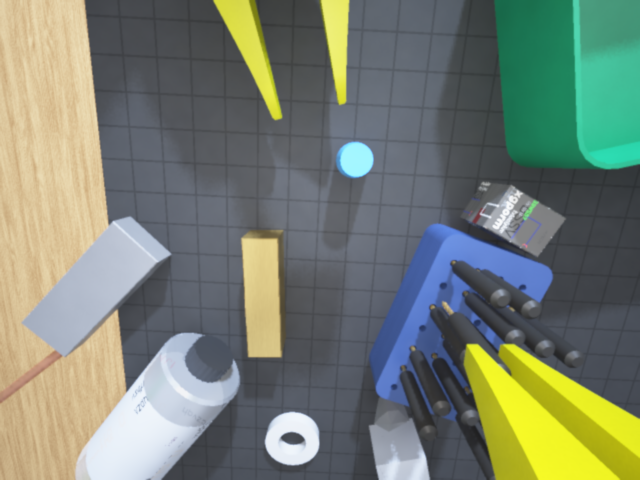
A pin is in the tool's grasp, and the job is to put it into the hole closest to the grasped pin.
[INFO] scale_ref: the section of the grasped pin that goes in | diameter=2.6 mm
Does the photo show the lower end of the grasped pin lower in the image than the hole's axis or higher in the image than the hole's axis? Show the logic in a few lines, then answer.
Tip at [442, 301], hole at [443, 285]
Gap along the axis ≈ 14.3 mm
Pushed straight in, it lands at [433, 291]
Its miss has a component of 5.8 px down in the image
Scale that way ≈ 1.53 px/mm
Offset = 5.8 / 1.53 = 3.8 mm
So: Lower

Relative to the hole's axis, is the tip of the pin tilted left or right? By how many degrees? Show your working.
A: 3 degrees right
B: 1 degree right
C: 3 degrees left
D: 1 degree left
Tip at [442, 301]
30 mm back along its center line: [461, 326]
If it were straight, that would be at [465, 327]
The difference has a component of 3.8 px left
At about 2.1 px/mm, that's 3.8 / 2.1 = 1.8 mm
Its rear end leans asin(1.8 / 30) = 3° that way, so its tip points right
So: A

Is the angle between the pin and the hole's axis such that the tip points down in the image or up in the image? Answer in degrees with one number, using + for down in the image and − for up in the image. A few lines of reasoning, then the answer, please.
Tip at [442, 301]
30 mm back along its center line: [461, 326]
If it were straight, that would be at [465, 327]
The difference has a component of 1.1 px up in the image
At about 1.9 px/mm, that's 1.1 / 1.9 = 0.6 mm
Its rear end leans asin(0.6 / 30) = 1° that way, so its tip points down in the image
So: 1

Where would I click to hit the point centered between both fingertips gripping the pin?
[486, 352]

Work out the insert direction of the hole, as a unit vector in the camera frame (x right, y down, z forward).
[0.01, -0.23, 0.97]

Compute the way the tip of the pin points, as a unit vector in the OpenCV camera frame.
[0.07, -0.21, 0.97]

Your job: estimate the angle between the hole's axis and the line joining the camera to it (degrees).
30 degrees

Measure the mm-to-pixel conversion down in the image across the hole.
1.5
